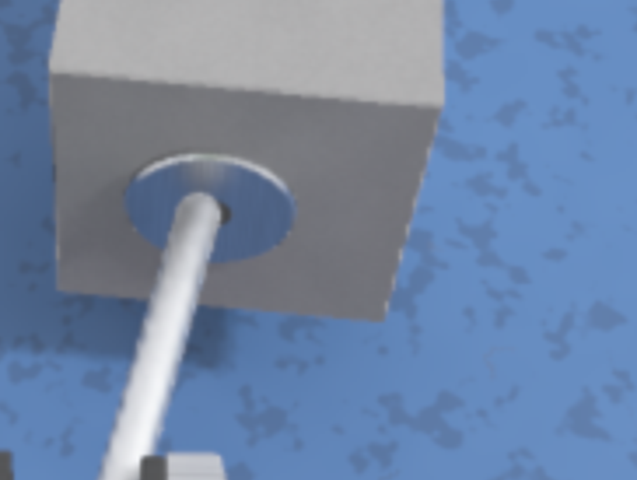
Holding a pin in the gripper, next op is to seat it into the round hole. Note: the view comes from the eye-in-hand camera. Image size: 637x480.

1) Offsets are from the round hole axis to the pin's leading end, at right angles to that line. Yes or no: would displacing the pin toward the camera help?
No

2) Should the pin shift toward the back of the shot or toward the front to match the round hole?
Toward the back

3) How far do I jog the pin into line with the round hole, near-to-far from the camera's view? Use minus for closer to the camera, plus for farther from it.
+3.7 mm

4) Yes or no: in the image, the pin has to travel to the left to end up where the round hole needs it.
No

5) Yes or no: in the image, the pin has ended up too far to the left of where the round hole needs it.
Yes

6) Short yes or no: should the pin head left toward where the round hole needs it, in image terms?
No

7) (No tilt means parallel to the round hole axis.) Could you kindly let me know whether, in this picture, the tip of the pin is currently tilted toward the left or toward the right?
The tip is tilted toward the right.
